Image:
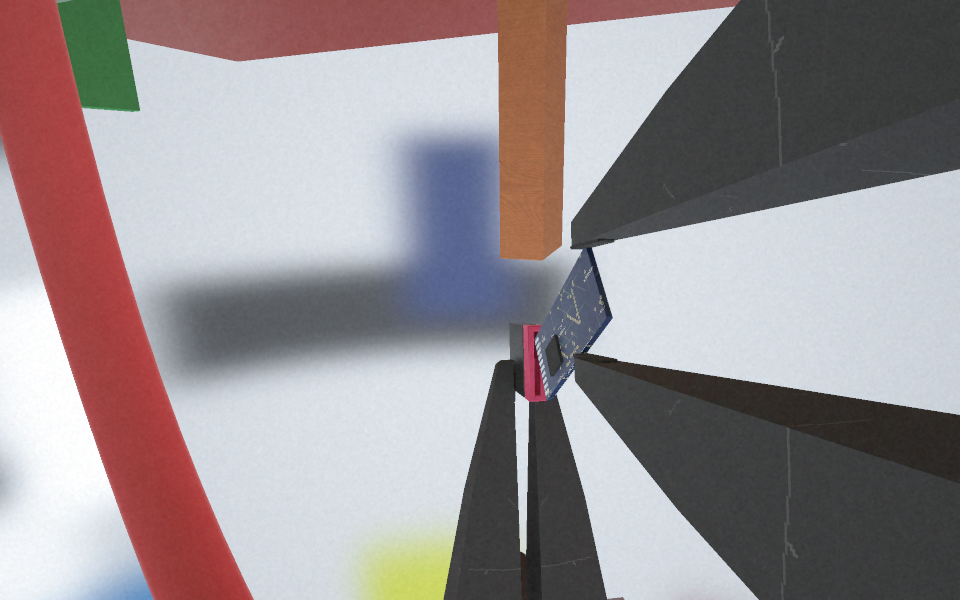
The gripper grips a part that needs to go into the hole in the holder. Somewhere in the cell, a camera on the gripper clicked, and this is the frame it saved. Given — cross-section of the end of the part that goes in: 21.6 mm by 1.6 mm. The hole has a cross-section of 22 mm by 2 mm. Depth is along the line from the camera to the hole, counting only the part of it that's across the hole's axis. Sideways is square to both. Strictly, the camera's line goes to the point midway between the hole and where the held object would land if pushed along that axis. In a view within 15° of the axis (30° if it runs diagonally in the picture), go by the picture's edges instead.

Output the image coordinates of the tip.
[542, 369]
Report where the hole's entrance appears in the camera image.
[537, 363]
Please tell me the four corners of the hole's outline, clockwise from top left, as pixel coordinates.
[533, 331], [539, 331], [541, 395], [535, 395]
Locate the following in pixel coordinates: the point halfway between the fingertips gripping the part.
[578, 301]
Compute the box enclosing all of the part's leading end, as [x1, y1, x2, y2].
[534, 339, 551, 400]
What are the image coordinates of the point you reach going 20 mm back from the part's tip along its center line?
[561, 338]
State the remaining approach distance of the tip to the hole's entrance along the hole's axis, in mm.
12.0 mm
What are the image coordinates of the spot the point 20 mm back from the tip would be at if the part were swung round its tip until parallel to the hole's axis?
[561, 377]
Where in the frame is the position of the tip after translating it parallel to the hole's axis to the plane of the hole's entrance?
[533, 364]
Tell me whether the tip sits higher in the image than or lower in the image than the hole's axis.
Lower
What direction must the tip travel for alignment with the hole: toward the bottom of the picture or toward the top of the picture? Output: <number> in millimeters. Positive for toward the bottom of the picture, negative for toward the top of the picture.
-1.0
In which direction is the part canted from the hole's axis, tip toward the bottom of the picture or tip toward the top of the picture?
Down
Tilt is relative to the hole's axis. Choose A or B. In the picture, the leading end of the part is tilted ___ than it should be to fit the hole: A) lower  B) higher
A
